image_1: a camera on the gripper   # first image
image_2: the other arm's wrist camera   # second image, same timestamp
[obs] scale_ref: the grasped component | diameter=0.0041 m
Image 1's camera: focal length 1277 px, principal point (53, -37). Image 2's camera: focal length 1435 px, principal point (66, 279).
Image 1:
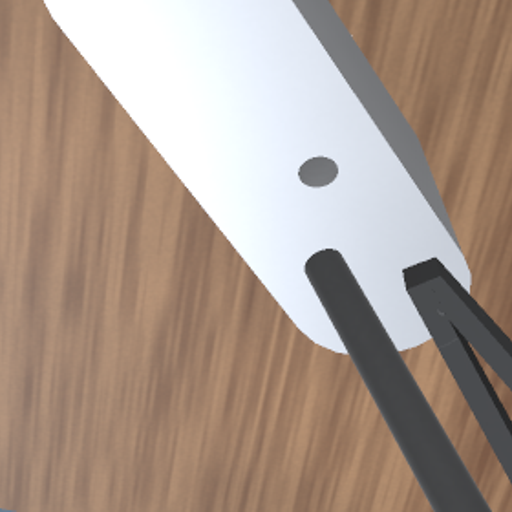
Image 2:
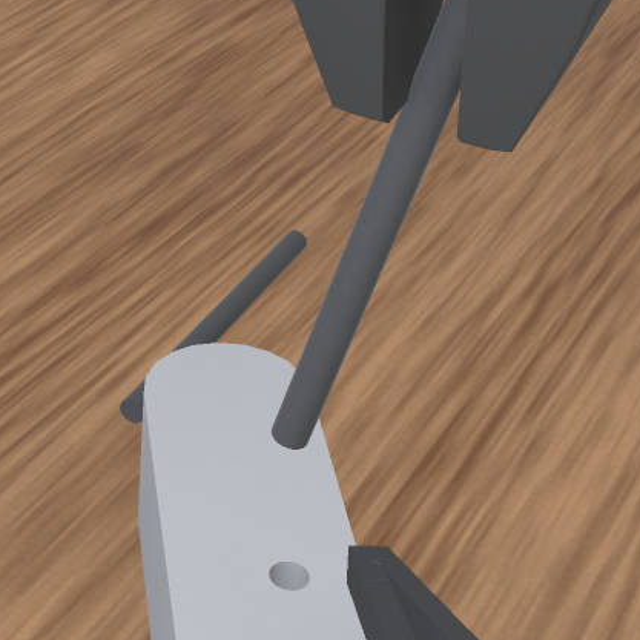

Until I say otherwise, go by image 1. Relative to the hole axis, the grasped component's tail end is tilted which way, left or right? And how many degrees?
12° right

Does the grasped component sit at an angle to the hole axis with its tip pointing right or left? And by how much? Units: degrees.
12° left

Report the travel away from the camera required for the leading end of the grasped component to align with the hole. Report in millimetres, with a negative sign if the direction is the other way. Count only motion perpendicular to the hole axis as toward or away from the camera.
3.1

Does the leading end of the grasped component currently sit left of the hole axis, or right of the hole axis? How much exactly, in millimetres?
1.9 mm left

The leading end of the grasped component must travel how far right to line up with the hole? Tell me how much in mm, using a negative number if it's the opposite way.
1.9
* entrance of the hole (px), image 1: (318, 172)
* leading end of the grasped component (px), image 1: (323, 264)
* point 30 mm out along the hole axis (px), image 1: (376, 385)
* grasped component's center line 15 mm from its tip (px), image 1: (388, 380)
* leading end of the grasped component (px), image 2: (289, 435)
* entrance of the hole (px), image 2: (289, 575)
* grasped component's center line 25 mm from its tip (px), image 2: (366, 252)
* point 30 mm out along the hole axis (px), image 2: (317, 355)
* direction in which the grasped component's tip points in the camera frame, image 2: [-0.19, 0.76, 0.62]
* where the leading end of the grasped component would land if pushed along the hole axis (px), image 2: (275, 553)
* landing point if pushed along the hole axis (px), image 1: (296, 155)
